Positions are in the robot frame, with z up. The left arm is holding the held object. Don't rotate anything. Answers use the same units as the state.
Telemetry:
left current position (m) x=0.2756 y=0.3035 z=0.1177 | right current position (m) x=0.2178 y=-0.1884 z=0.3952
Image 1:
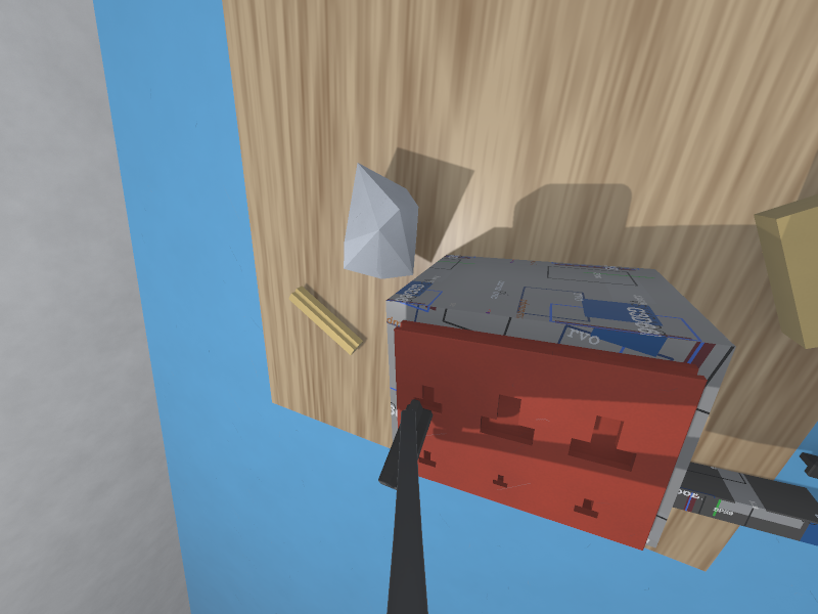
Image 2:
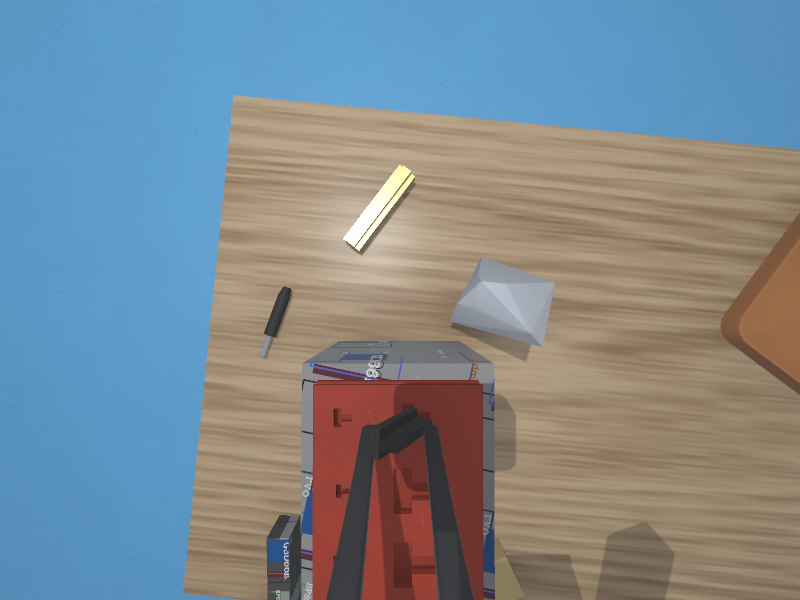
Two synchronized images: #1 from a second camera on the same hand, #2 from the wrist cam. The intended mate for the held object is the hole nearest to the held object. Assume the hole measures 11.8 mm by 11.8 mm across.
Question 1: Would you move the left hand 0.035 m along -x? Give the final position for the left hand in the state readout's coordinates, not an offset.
x=0.2406 y=0.3035 z=0.1177
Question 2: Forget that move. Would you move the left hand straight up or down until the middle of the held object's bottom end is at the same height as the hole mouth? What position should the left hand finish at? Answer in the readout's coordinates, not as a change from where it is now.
x=0.2756 y=0.3035 z=0.1106
